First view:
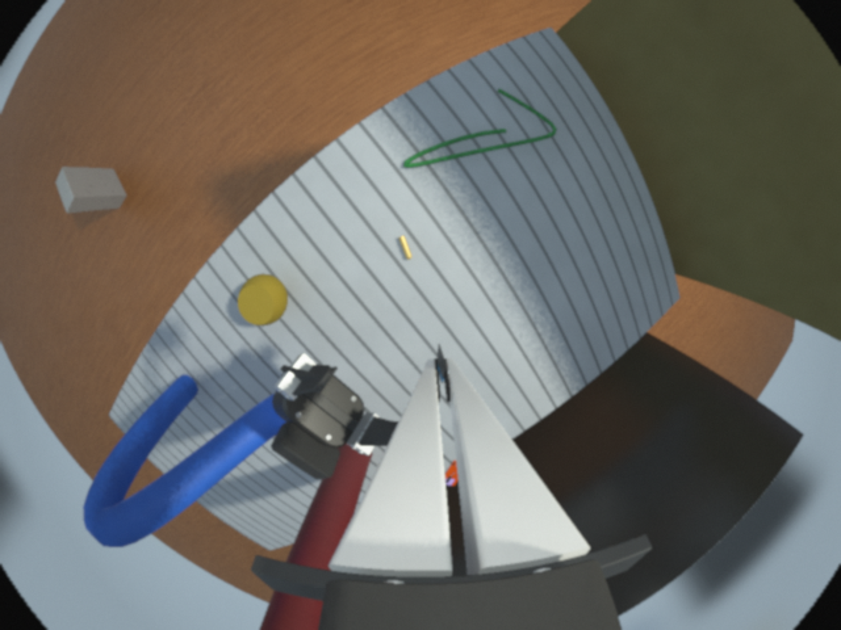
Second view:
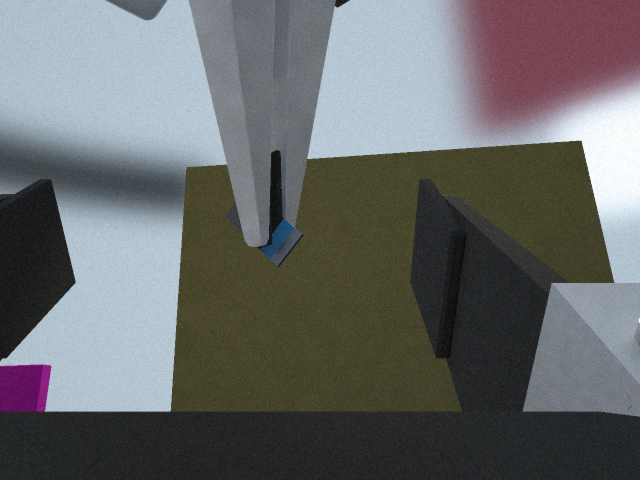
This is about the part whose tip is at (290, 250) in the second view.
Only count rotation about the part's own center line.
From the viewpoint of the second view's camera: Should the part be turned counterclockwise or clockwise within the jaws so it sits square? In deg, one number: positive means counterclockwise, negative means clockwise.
15.7

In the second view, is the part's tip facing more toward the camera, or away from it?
toward

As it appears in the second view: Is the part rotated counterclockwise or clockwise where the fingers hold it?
clockwise

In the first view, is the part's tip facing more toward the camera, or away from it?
away
